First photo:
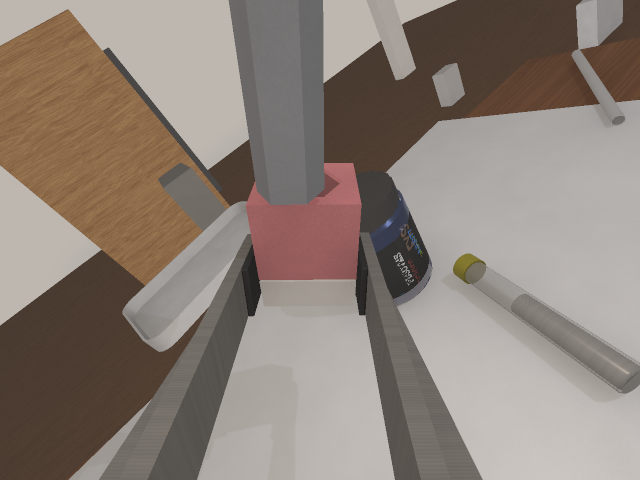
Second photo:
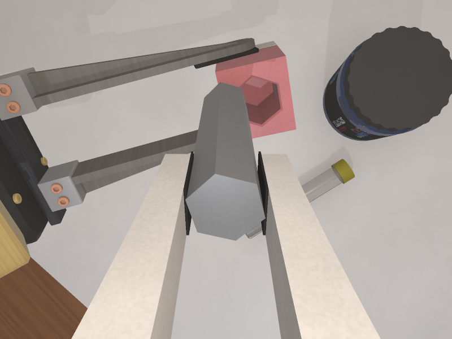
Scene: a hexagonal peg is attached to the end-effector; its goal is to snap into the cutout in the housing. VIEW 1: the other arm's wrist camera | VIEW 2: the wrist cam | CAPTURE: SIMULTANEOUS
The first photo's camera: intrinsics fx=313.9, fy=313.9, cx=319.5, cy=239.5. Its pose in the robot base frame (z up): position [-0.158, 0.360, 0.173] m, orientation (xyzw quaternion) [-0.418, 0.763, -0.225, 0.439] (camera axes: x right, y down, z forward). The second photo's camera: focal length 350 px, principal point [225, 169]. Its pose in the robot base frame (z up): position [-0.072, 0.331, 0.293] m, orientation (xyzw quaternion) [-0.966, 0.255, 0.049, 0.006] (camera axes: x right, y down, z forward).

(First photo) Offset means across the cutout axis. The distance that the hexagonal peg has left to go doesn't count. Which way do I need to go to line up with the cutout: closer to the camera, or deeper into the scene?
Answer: Deeper into the scene.
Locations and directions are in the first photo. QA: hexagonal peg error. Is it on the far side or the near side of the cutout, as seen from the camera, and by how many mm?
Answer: Near side, 13.3 mm
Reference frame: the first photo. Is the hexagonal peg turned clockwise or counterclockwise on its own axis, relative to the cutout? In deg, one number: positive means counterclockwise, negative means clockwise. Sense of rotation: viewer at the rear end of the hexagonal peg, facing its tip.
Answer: 2
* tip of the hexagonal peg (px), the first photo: [290, 190]
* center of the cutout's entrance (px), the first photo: [305, 181]
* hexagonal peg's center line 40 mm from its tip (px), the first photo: [277, 21]
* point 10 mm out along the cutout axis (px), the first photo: [304, 152]
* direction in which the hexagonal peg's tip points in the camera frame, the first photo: [0.01, 0.80, 0.59]
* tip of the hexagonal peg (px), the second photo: [225, 103]
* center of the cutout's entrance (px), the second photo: [257, 101]
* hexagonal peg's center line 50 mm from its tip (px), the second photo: [225, 153]
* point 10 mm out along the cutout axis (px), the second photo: [259, 109]
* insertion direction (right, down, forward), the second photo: [0.00, -0.47, 0.88]
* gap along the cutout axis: 4.0 mm
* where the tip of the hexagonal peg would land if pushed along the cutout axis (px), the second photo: [225, 100]
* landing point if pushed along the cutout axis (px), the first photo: [291, 202]
